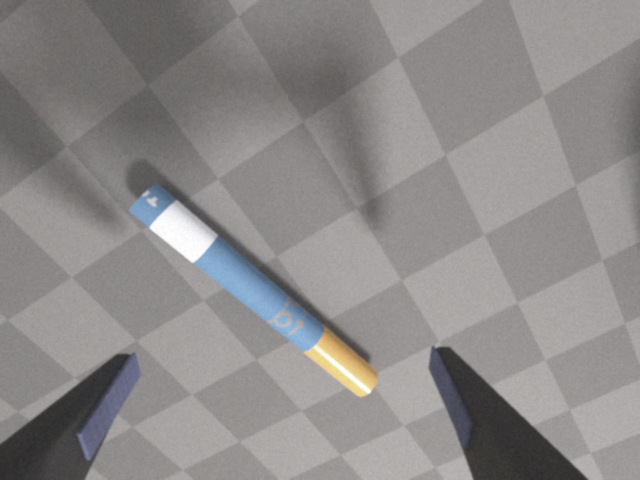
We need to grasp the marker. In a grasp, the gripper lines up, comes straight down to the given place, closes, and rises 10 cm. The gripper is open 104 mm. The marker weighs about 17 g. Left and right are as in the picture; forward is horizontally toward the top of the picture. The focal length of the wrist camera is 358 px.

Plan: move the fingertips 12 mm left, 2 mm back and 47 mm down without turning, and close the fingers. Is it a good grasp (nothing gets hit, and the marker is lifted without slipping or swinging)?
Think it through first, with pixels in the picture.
Open fingertips: (158, 299) and (375, 295)
Their height above the table: 5 mm
Way in: clear.
The fingers overlap it by 11 mm from their tips.
Width at the pads: 31 mm
Once gripped, the pads press on it head-on.
Weight: about 17 g
Center of mass: (268, 300), 0 mm horizontally from the middle of where it's gripped
The pads can hold that.
Answer: Yes
